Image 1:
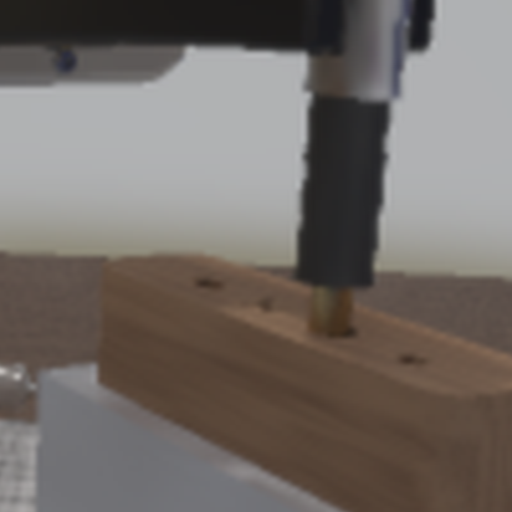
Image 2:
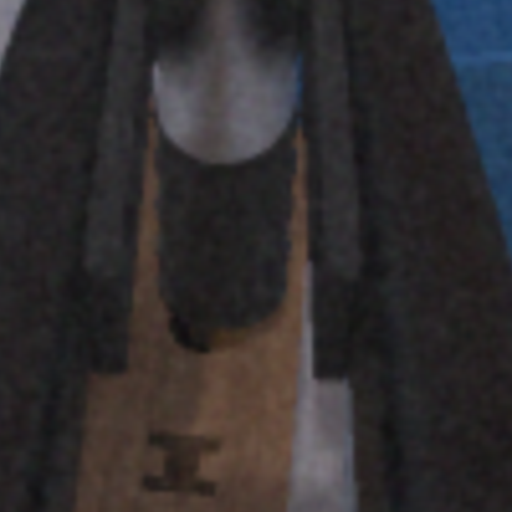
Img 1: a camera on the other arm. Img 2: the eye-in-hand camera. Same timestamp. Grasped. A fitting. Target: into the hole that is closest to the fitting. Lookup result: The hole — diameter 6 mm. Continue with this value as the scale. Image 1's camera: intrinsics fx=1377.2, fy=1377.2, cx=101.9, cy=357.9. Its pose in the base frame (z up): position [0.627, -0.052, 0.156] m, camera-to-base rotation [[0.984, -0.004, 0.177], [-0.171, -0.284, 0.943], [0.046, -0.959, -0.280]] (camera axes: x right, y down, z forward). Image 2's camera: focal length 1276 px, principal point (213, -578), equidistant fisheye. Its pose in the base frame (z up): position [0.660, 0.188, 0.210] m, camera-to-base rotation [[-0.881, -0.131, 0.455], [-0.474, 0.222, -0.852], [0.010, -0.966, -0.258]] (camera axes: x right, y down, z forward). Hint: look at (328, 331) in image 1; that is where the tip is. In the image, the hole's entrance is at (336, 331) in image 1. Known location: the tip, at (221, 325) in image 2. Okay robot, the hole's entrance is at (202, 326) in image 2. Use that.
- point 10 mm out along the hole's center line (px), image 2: (202, 265)
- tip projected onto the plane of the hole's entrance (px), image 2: (221, 326)
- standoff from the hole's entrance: 0.2 mm
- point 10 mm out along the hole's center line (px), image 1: (343, 261)
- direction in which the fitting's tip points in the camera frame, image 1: [-0.05, 0.96, 0.28]
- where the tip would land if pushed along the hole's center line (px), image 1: (328, 332)

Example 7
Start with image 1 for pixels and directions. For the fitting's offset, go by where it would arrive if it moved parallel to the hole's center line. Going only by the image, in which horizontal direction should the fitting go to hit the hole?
Rightward

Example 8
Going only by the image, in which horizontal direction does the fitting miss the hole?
Leftward

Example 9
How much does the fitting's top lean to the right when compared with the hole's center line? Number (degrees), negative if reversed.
0.0
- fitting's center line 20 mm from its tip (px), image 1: (342, 189)

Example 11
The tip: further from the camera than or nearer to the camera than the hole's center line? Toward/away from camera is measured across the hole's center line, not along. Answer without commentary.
nearer
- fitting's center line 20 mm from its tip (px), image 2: (224, 193)
